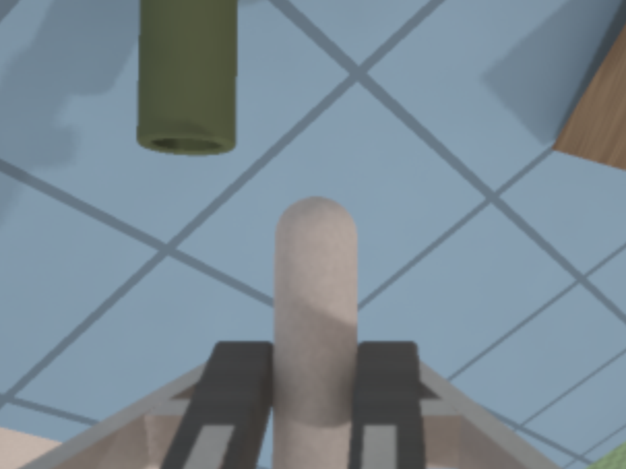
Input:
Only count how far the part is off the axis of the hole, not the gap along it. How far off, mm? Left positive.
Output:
-17 mm
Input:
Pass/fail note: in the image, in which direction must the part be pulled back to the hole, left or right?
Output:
Left
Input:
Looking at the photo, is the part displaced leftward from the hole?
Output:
No
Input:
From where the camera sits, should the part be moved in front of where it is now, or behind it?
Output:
behind
